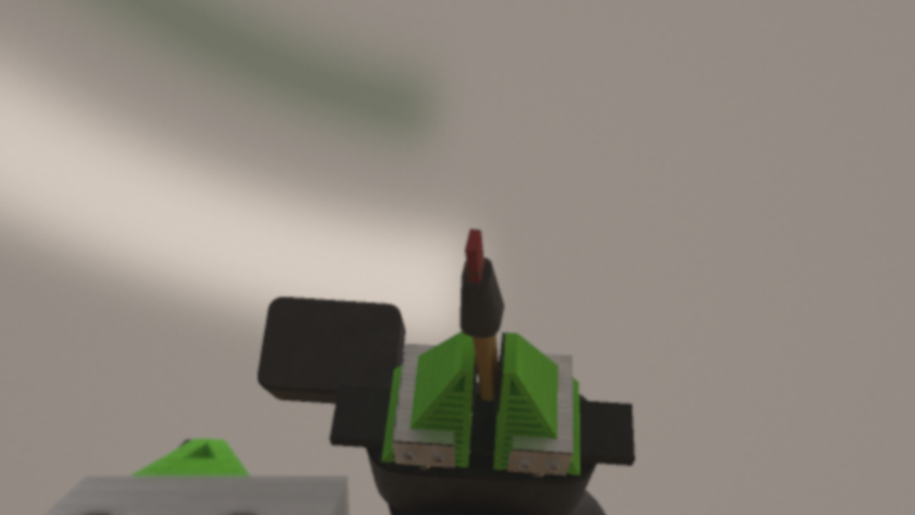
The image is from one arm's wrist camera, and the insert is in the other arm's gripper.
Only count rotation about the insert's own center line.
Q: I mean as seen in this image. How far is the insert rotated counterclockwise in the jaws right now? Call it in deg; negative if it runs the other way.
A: -7
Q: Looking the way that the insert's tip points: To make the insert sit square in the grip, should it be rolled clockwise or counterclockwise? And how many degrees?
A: clockwise, 7°
